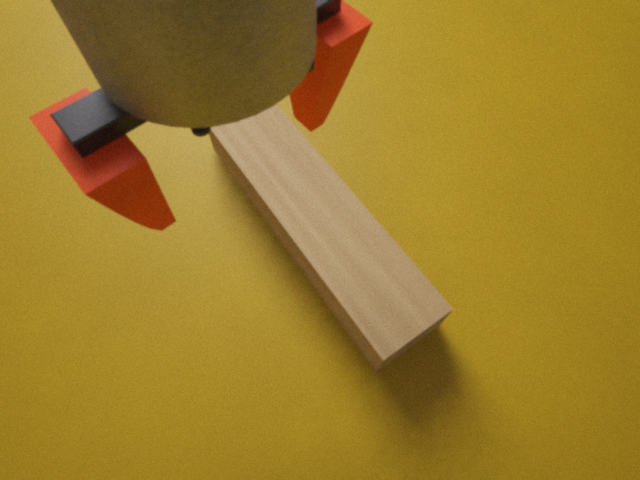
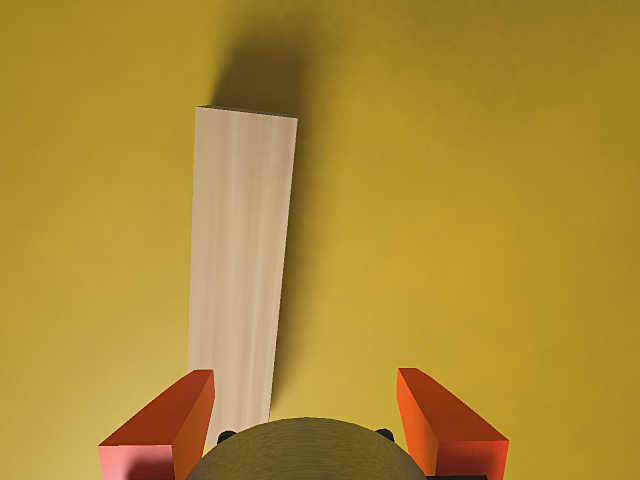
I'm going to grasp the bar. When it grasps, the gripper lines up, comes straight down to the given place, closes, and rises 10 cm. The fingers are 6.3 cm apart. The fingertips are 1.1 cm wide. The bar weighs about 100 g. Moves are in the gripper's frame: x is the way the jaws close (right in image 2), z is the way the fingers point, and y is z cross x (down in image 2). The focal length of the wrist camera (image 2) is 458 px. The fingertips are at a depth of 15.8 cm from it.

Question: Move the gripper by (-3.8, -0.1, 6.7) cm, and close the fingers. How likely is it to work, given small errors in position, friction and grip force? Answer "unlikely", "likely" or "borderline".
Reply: likely

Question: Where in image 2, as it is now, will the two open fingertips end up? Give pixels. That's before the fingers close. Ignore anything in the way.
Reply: (160, 297) and (291, 297)

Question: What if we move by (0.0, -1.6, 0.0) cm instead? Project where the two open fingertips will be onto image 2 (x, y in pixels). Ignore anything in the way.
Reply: (211, 340) and (399, 339)

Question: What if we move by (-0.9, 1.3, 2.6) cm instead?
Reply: (207, 371) and (362, 370)

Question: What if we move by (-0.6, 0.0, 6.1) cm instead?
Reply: (225, 305) and (359, 304)

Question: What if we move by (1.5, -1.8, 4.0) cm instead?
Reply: (267, 286) and (418, 286)

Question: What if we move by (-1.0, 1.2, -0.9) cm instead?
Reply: (181, 431) and (371, 428)

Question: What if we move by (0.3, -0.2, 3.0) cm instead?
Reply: (235, 333) and (390, 332)

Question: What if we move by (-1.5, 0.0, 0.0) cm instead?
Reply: (171, 383) and (355, 381)

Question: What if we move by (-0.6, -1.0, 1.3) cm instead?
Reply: (202, 337) and (375, 336)
